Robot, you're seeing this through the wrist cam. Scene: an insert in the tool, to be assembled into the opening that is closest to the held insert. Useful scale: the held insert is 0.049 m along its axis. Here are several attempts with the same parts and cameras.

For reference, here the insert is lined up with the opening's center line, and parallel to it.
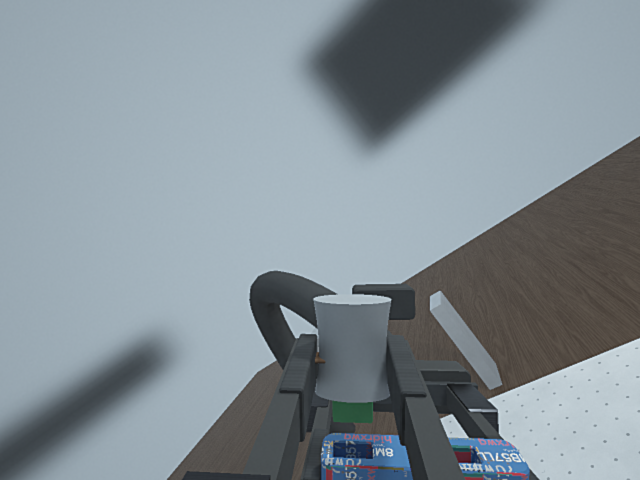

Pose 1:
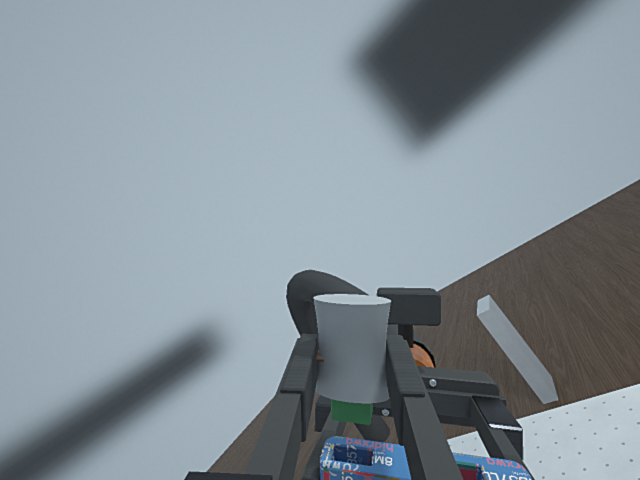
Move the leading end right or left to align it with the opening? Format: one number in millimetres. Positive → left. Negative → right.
0
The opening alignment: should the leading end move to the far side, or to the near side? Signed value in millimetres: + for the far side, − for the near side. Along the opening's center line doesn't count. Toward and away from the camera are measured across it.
0
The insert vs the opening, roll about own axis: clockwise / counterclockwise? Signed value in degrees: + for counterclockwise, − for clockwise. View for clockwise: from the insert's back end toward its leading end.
0
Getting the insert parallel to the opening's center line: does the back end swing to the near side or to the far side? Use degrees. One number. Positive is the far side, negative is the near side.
0
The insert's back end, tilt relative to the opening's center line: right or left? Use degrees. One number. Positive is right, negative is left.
0
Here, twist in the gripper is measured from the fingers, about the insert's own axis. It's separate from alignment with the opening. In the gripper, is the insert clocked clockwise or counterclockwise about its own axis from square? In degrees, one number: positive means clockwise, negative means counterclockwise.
8

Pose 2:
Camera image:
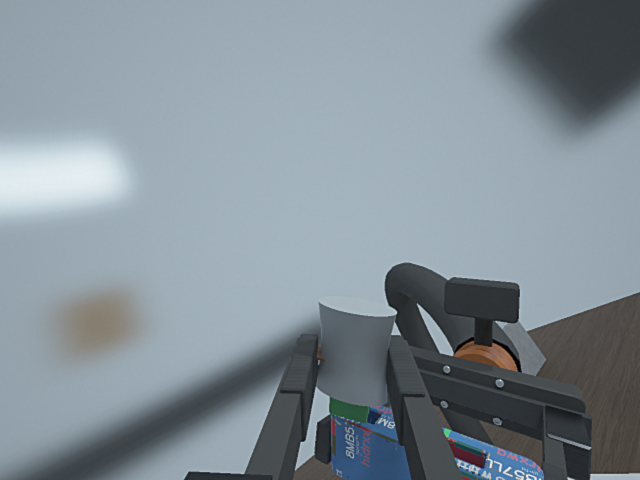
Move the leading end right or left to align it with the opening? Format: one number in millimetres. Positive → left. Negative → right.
-5
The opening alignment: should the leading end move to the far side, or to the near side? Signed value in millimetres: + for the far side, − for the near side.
8
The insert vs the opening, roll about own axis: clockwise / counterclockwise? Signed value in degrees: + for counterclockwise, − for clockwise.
16
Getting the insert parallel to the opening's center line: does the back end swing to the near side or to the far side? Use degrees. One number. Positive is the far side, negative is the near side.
9
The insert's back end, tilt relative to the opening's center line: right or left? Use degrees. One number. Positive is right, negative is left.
4
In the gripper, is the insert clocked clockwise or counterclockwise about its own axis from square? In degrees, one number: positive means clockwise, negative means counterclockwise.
14

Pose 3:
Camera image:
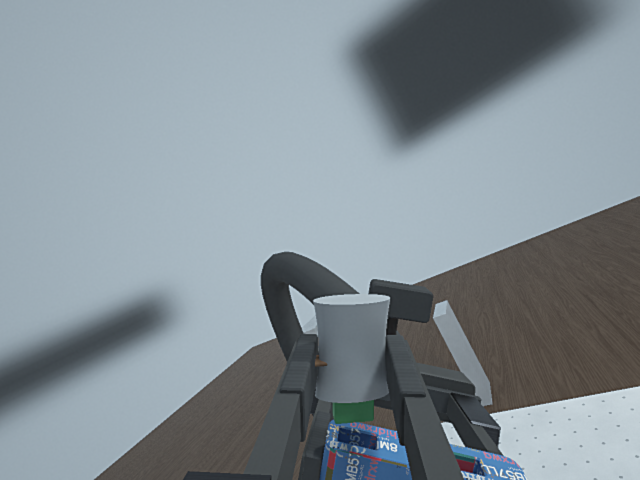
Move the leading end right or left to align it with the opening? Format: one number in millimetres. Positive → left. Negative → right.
-4
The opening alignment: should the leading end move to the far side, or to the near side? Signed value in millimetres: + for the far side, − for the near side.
2
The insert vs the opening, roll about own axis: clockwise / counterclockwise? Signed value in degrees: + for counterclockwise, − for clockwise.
14
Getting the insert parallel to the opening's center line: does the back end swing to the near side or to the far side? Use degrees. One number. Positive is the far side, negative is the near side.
0
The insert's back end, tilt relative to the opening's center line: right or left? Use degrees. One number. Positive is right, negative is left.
-10
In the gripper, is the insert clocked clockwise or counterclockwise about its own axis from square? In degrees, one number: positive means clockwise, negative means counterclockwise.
-10

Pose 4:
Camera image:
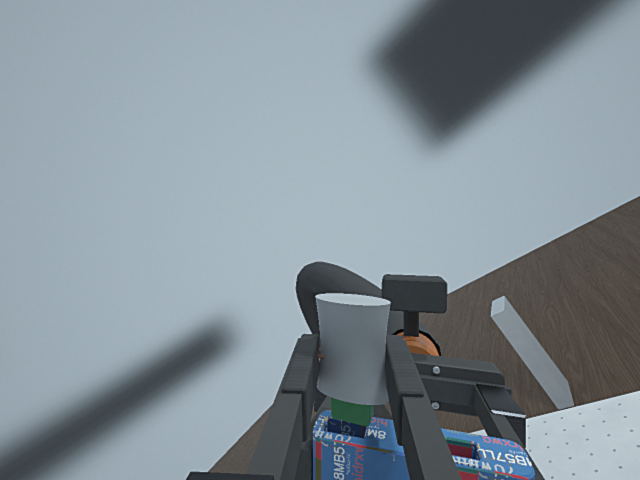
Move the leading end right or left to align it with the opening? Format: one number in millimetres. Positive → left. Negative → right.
3
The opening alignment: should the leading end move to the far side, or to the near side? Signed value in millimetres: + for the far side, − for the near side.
0
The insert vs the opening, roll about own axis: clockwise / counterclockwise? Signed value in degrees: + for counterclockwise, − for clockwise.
-7
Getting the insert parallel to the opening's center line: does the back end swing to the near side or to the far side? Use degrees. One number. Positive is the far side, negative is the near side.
0
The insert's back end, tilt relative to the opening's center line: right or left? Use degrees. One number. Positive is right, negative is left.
-1
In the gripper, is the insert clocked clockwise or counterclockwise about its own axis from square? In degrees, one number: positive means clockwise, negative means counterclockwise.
17

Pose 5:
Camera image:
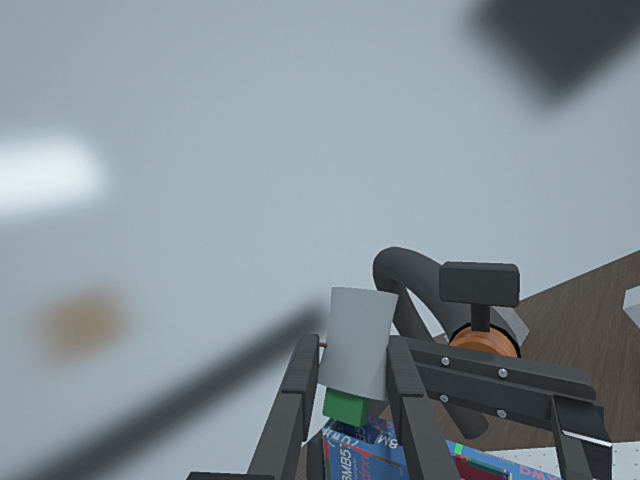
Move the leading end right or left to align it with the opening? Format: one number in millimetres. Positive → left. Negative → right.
-5
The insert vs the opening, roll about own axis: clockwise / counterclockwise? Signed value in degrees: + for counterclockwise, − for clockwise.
0
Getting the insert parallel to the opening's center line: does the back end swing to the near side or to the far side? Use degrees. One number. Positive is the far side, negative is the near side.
-27
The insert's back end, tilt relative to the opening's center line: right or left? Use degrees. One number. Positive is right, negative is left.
13
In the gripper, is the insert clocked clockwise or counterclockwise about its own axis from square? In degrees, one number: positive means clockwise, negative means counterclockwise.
25
